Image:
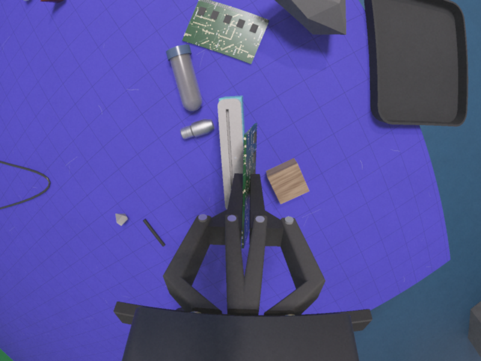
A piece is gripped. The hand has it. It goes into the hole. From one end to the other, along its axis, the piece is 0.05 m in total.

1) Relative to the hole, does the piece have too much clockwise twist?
Yes.
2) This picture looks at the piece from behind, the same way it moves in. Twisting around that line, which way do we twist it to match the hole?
Counterclockwise.
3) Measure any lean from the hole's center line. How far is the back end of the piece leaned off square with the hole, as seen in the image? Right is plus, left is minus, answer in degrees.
-9°
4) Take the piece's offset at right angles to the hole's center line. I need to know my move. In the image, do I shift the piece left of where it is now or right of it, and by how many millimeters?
Left of it, 19.7 mm
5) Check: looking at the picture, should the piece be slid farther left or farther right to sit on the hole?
Farther left
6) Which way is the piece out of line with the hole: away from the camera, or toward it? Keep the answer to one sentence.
It is out of line away from the camera.
